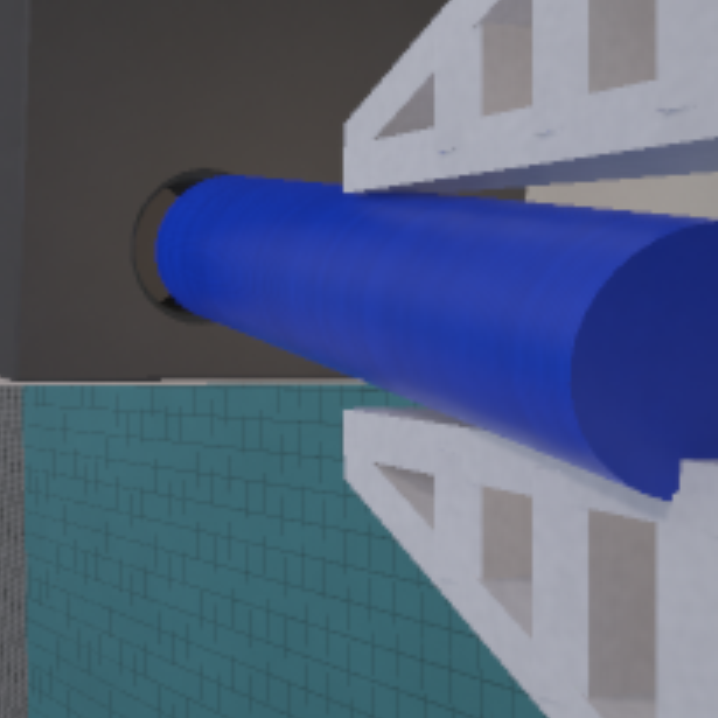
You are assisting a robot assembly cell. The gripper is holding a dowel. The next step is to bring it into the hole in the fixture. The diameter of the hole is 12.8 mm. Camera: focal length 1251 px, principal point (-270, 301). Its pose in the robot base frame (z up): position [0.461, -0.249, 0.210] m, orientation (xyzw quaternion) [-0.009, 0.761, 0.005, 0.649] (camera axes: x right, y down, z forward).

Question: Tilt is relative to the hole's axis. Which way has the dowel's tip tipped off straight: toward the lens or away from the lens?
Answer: Away from the lens, by 9°.
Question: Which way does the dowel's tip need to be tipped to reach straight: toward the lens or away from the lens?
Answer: Toward the lens, by 9°.
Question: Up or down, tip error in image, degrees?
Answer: Up 4°
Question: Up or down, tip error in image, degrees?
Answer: Up 4°
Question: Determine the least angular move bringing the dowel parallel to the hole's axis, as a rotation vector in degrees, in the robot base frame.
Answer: [0, -9, 4]
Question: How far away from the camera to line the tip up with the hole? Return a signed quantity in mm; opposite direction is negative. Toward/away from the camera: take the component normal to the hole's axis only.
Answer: 4
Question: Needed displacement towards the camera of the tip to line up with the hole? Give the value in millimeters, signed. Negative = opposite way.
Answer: -4
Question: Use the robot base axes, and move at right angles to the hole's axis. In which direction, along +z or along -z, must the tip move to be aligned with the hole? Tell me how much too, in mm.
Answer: 4 mm -z
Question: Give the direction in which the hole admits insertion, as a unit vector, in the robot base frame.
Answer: [1.00, -0.04, 0.00]
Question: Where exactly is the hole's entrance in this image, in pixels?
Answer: (204, 246)
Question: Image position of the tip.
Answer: (228, 248)
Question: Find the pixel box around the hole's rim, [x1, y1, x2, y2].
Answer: [138, 177, 268, 315]
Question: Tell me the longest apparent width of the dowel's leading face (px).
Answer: 149
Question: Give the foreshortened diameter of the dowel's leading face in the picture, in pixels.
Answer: 140
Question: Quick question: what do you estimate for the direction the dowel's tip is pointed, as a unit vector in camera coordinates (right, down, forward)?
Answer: [0.01, -0.14, 0.99]
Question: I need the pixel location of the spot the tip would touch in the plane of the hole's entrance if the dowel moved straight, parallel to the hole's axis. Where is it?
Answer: (166, 245)
